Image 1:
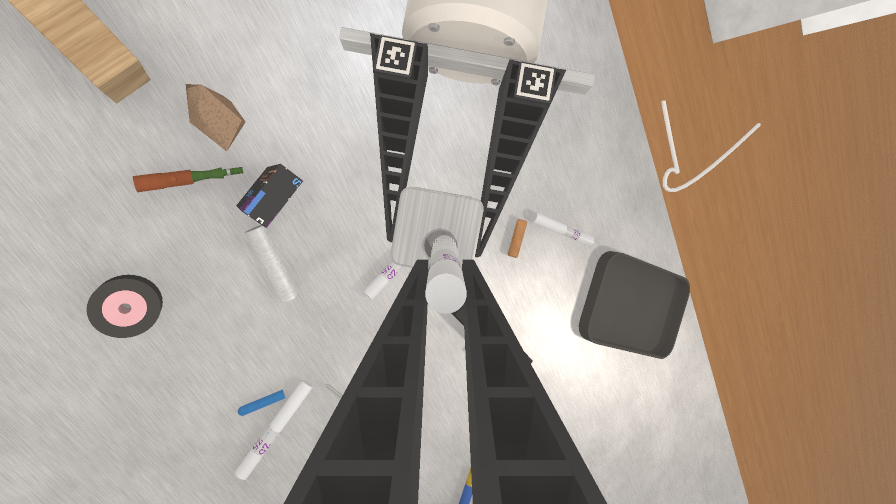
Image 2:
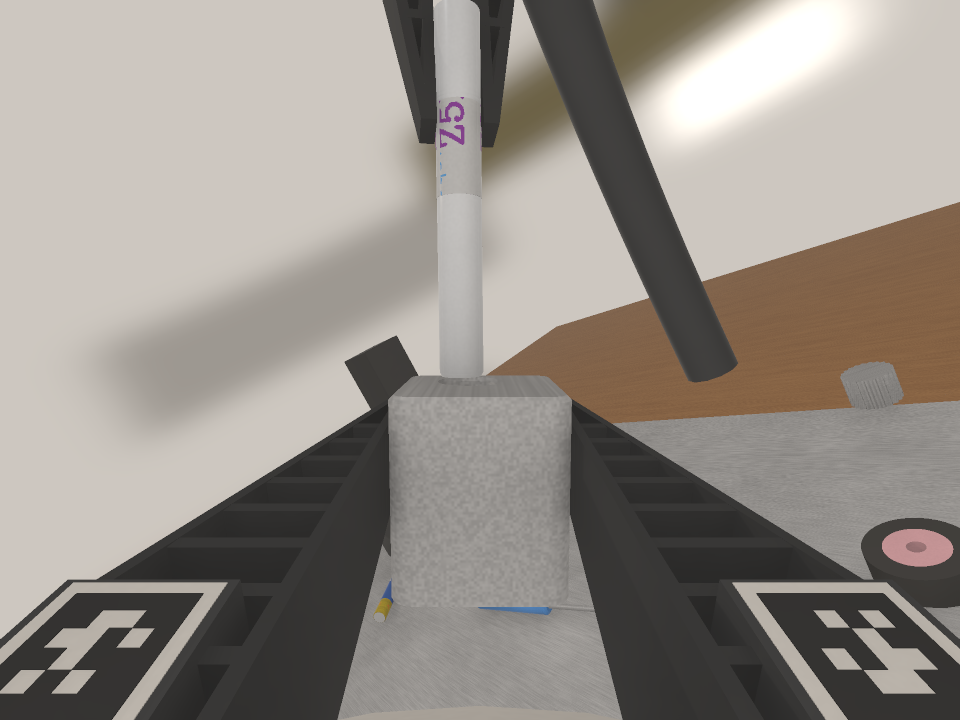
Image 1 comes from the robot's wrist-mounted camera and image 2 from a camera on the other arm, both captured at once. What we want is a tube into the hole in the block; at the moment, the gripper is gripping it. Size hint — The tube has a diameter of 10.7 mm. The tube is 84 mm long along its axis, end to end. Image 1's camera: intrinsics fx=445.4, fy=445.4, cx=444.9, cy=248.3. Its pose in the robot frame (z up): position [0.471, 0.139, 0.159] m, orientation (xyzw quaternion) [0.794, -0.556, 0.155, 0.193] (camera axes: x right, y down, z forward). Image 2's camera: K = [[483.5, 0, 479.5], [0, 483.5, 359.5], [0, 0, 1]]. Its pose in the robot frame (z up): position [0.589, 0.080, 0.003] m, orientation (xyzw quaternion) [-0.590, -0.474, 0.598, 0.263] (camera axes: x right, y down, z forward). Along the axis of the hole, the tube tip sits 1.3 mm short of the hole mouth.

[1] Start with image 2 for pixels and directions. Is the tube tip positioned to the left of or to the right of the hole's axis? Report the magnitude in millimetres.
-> 2.1 mm left

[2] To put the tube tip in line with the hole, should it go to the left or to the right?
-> Right
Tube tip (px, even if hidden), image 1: (444, 246)
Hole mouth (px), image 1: (439, 246)
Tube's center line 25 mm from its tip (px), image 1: (444, 255)
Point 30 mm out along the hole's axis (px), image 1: (438, 255)
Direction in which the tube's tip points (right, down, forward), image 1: [-0.01, -0.15, 0.99]
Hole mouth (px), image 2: (470, 381)
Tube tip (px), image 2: (461, 375)
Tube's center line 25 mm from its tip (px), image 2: (460, 272)
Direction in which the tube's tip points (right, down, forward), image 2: [0.01, 1.00, 0.08]
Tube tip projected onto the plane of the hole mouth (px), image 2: (461, 381)
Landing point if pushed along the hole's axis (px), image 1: (444, 246)

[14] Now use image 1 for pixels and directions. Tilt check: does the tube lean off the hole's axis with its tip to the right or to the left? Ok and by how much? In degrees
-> 0.4° left
